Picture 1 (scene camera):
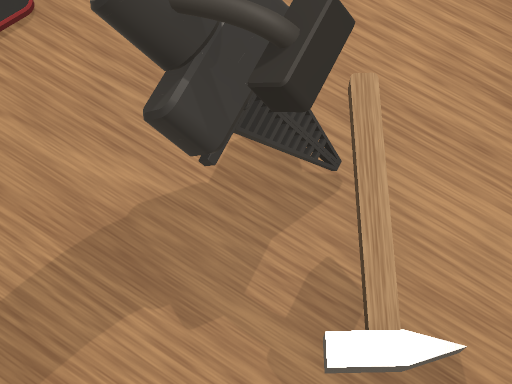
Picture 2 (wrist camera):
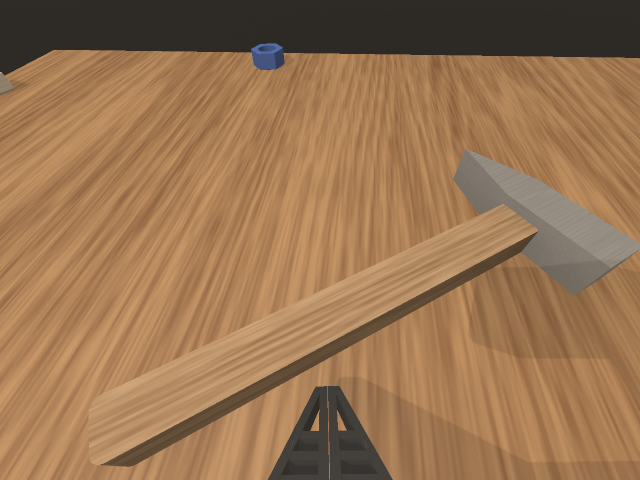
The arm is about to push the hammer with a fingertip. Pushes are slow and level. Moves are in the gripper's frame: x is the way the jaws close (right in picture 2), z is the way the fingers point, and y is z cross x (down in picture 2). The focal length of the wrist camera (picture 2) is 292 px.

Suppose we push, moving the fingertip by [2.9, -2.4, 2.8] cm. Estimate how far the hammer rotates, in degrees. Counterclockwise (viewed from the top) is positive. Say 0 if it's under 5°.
-8
